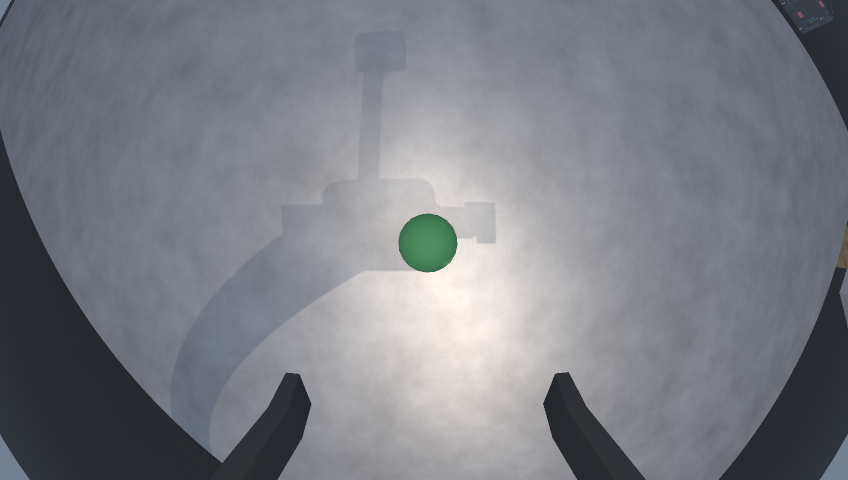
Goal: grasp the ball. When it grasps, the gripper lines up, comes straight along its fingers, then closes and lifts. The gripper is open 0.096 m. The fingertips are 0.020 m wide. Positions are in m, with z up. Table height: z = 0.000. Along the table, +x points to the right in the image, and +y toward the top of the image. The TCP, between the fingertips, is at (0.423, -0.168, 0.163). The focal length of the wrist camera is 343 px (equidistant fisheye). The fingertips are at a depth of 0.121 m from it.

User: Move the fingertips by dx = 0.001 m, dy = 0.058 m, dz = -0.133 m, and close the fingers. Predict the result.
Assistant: It's held firmly, and lifts cleanly.
